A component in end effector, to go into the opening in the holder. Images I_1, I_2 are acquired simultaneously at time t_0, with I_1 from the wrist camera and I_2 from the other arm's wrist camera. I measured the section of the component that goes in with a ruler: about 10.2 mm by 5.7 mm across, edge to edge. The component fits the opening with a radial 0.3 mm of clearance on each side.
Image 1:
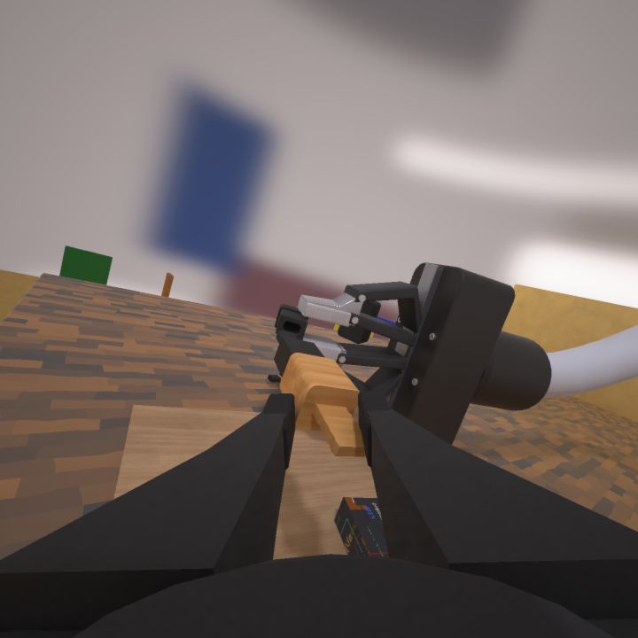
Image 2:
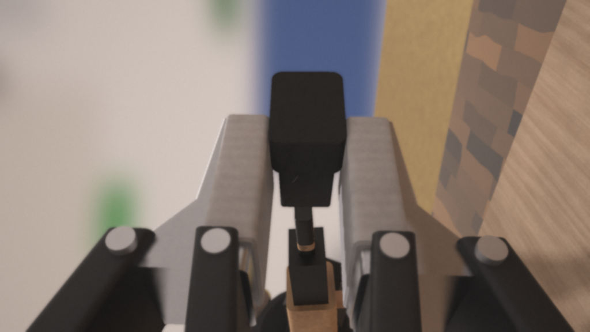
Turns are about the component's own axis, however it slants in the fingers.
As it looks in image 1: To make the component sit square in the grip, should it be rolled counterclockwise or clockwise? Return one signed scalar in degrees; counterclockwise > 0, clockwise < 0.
24
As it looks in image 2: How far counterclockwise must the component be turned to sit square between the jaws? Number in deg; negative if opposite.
-24
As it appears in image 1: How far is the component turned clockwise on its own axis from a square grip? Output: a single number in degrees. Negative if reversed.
24
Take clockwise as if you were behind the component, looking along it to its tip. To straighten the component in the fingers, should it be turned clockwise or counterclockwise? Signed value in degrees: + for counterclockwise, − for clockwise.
24
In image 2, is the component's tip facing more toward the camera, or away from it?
Toward
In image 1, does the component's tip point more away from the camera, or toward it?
Away
